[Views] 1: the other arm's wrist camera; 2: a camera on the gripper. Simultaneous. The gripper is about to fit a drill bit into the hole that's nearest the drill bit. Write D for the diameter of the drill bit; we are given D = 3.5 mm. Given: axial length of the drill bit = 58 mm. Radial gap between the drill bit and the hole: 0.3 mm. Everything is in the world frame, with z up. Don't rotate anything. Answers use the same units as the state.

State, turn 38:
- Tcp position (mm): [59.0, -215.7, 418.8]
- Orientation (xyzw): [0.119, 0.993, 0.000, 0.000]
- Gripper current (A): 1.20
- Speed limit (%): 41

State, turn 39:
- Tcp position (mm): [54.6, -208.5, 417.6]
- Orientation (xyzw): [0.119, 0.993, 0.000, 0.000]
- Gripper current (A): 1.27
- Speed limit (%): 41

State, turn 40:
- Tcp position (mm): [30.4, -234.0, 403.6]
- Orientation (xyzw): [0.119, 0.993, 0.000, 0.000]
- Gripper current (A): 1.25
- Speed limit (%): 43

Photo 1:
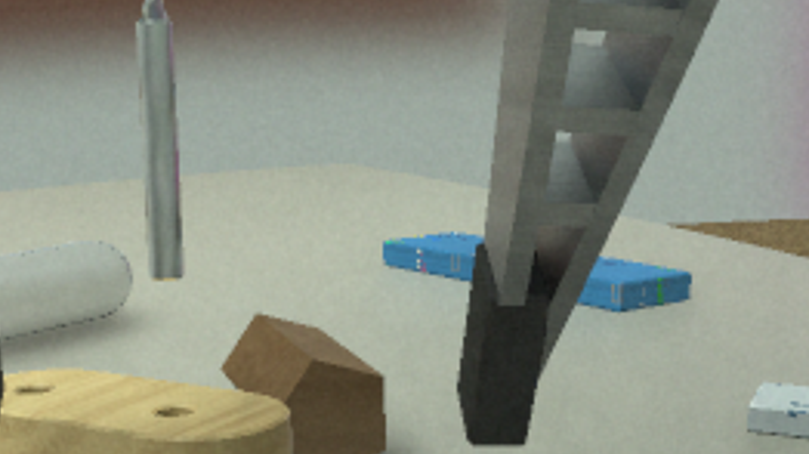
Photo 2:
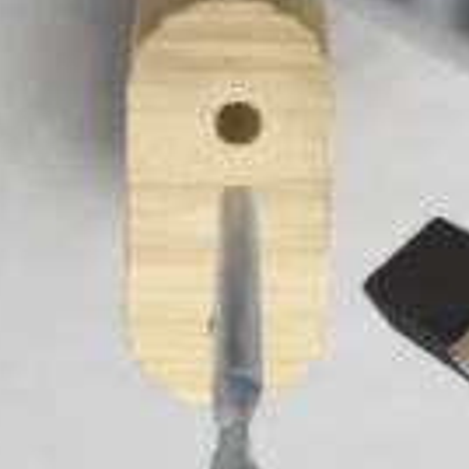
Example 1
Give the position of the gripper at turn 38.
[59.0, -215.7, 418.8]

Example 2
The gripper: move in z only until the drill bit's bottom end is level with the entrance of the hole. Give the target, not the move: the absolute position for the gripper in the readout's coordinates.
[30.4, -234.0, 389.9]
